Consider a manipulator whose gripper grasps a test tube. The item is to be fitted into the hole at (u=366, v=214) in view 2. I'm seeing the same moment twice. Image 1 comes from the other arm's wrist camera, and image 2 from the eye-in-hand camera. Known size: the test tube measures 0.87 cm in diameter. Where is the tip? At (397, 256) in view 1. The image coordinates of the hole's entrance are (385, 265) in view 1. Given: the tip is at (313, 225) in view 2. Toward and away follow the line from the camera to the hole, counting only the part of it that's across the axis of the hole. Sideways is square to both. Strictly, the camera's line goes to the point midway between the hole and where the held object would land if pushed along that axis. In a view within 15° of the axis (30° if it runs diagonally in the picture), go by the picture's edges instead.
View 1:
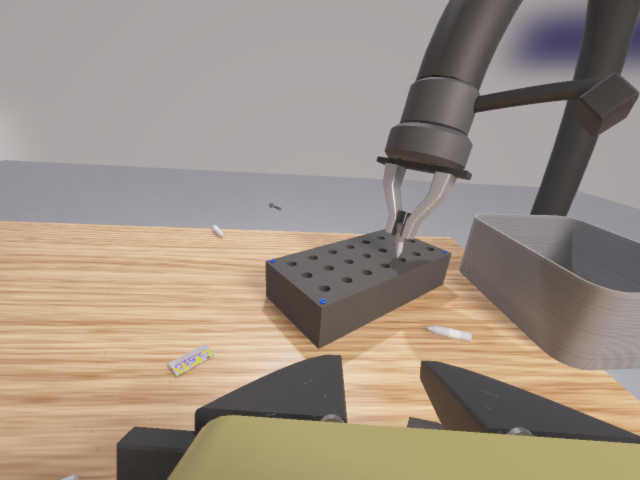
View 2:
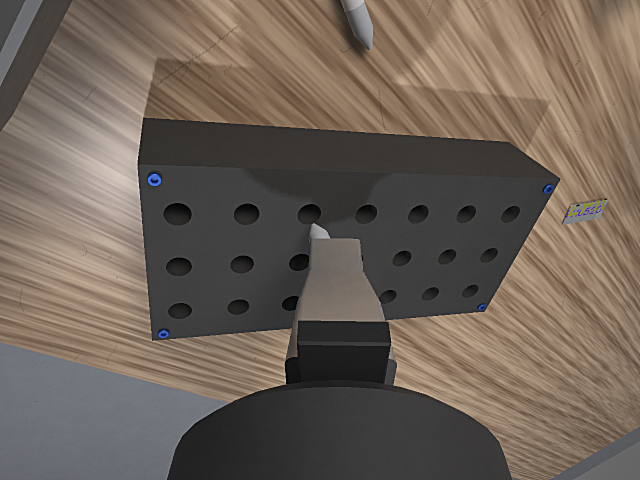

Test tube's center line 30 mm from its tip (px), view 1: (400, 231)
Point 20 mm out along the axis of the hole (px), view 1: (388, 248)
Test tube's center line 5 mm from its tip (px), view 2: (316, 232)
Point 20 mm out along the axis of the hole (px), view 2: (382, 240)
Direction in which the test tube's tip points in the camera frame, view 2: [-0.27, -0.64, 0.72]
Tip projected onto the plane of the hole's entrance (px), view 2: (312, 223)
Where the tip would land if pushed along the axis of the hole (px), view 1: (396, 258)

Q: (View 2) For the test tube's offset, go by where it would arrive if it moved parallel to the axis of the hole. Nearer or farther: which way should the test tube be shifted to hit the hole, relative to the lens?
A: Farther

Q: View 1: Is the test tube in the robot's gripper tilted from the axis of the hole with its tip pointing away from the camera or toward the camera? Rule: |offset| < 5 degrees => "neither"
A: neither
